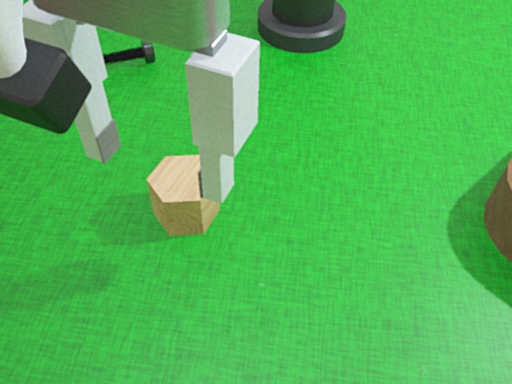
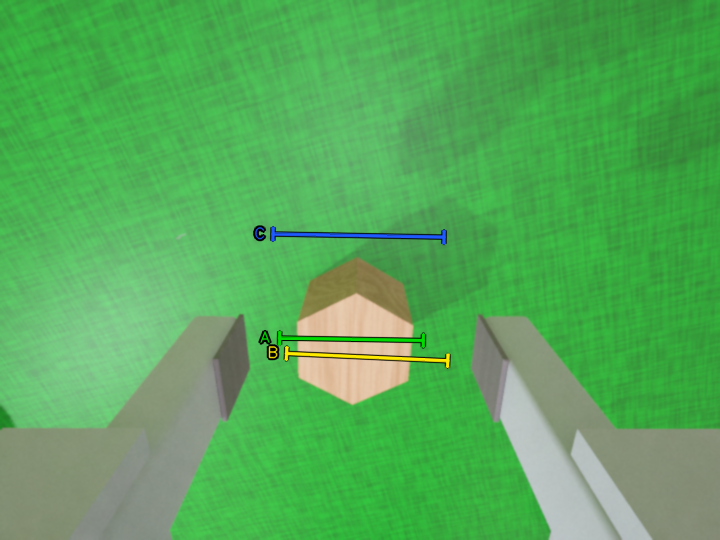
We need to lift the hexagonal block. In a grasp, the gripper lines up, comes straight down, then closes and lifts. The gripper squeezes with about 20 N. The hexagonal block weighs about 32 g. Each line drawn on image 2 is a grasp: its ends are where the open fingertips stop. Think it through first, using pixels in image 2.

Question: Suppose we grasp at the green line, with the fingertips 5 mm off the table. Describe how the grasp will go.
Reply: Open fingertips: (279, 338) and (423, 340)
Way in: clear.
The fingers overlap it by 32 mm from their tips.
Width at the pads: 40 mm
Once gripped, the pads press on it head-on.
Weight: about 32 g
Center of mass: (355, 327), 15 mm horizontally from the middle of where it's gripped
The pads can hold that.
Answer: It's held firmly, and lifts cleanly.
